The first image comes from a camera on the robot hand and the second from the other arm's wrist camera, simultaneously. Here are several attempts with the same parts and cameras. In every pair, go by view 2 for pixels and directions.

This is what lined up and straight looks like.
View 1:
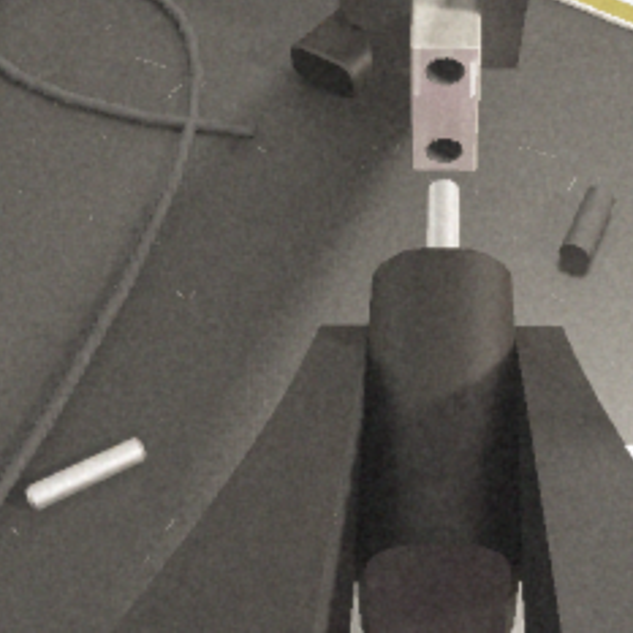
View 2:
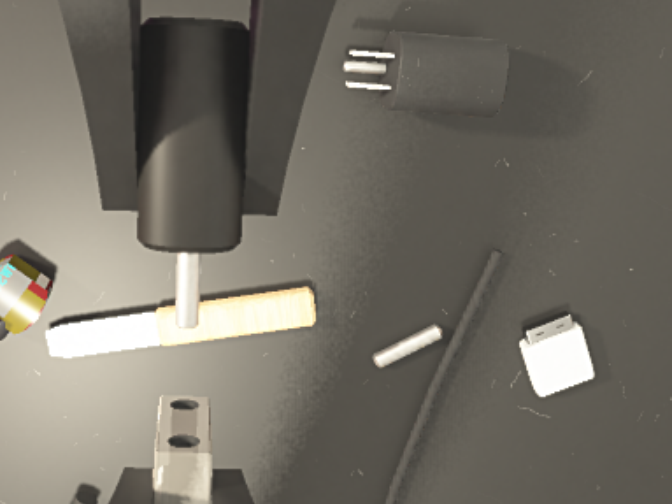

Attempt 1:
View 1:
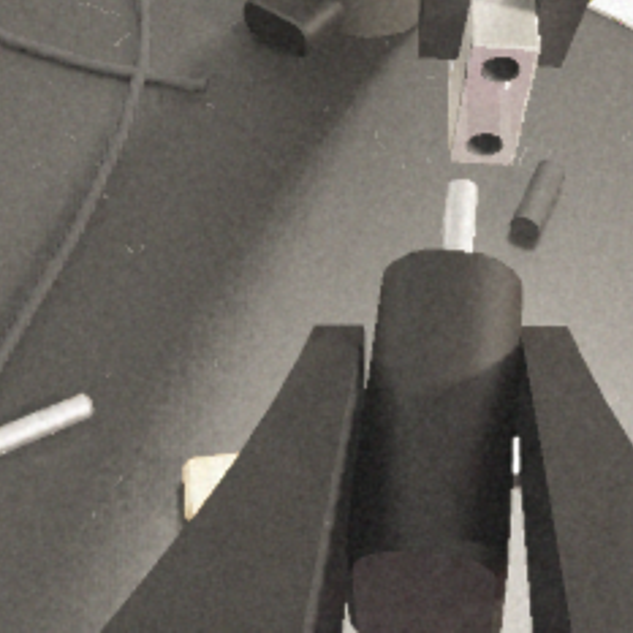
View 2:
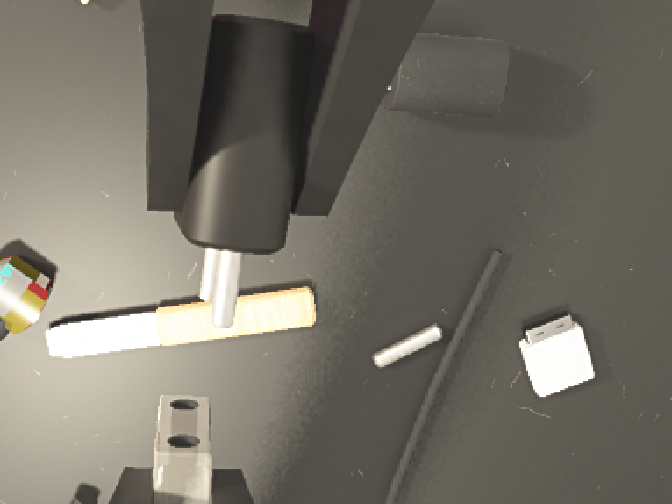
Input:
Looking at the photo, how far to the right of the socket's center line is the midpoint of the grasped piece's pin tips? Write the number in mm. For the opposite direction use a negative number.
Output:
5.5
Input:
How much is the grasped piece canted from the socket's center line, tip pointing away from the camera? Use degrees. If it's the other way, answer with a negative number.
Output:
0
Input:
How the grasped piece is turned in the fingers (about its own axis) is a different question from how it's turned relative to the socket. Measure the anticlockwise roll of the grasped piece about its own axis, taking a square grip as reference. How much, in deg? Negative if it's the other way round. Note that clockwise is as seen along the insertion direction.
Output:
0
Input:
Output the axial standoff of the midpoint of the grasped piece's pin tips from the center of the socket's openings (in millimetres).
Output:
23.6

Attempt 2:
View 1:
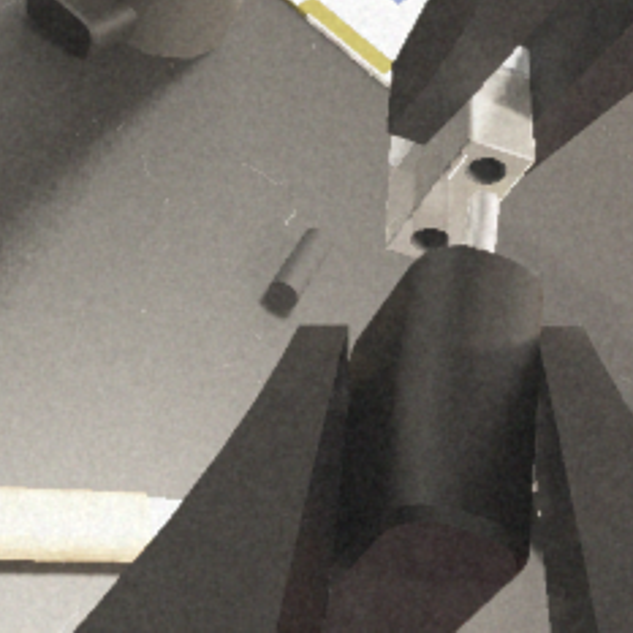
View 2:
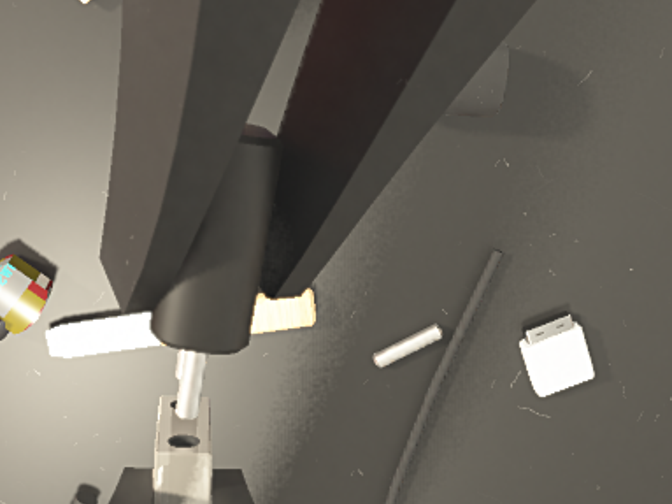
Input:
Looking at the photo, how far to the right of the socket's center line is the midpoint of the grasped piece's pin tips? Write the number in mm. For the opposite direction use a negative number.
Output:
0.1
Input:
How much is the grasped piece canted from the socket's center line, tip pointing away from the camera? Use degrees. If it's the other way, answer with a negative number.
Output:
2
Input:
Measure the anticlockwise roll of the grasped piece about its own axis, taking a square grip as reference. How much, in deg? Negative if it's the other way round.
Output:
-25
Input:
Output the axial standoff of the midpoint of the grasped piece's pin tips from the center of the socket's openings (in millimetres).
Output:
5.5

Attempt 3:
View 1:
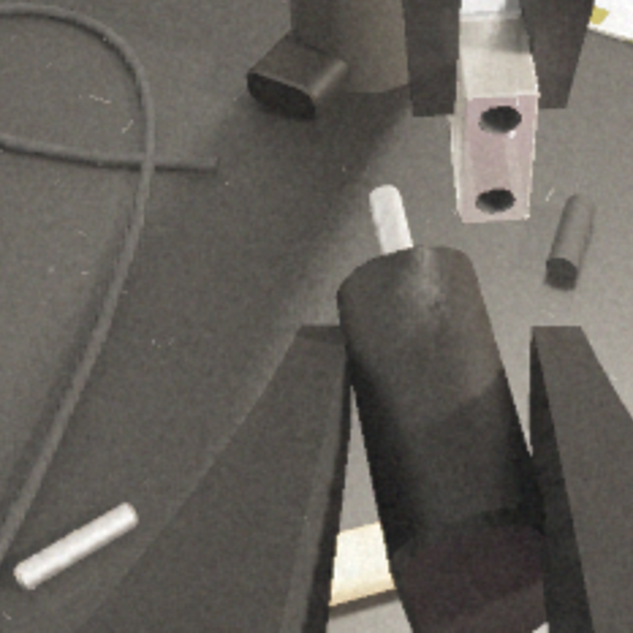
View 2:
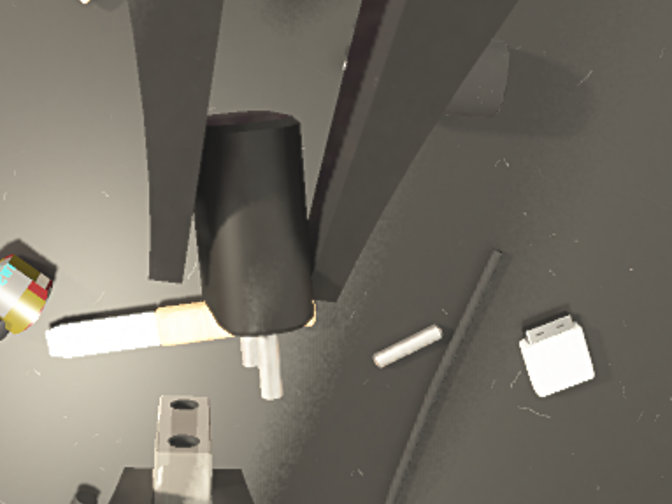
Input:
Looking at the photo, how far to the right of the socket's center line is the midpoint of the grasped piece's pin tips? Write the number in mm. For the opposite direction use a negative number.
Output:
15.8
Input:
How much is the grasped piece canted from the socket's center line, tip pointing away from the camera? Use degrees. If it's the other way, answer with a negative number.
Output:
2
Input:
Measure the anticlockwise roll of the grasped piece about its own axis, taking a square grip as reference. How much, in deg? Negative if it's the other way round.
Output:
8
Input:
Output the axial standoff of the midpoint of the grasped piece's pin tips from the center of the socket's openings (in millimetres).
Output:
7.0
